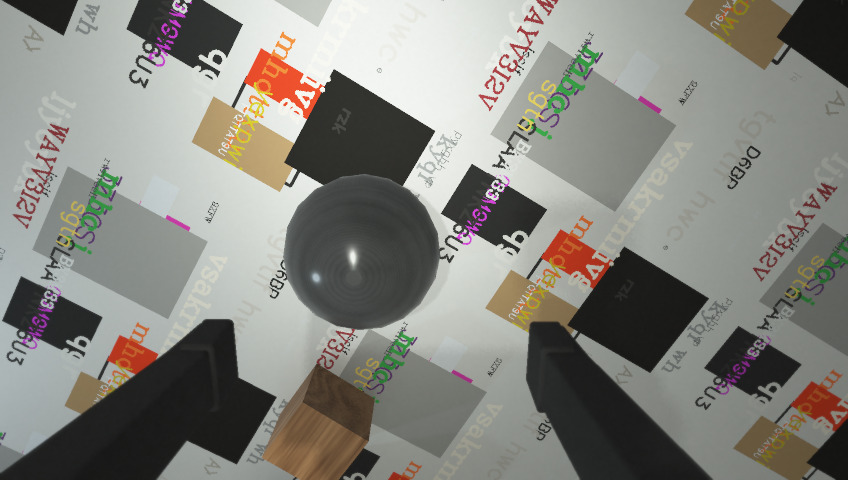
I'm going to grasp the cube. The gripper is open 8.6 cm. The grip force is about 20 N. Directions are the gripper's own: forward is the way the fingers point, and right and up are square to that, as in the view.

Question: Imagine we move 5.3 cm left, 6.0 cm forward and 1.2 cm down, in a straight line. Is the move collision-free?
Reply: No.

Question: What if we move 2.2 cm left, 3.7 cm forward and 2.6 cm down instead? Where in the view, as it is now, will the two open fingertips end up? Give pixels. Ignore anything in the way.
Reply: (214, 365) and (445, 367)

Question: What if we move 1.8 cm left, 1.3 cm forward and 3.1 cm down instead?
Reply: (201, 416) and (460, 417)

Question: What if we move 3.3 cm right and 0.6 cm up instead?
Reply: (348, 332) and (640, 334)
